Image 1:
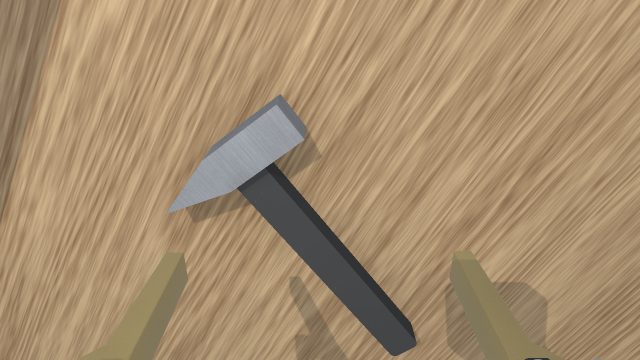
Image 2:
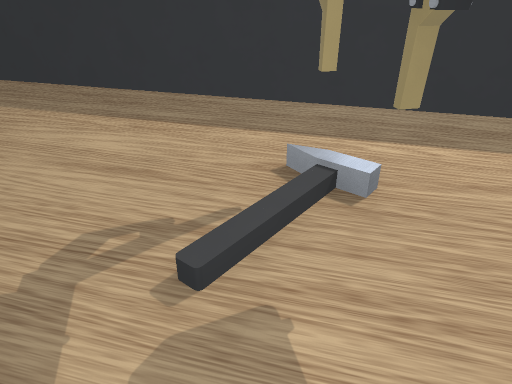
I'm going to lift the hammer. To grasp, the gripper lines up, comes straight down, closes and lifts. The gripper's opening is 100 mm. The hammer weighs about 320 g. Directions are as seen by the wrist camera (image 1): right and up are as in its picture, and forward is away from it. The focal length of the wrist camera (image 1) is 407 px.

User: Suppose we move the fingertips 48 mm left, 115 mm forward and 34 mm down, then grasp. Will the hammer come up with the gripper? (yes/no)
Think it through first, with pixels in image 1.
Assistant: Open fingertips: (169, 280) and (321, 279)
Their height above the table: 7 mm
Way in: a finger hits the hammer at (331, 282).
Answer: no

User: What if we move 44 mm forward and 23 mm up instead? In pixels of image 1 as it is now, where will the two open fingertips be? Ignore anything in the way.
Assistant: (215, 200) and (422, 199)
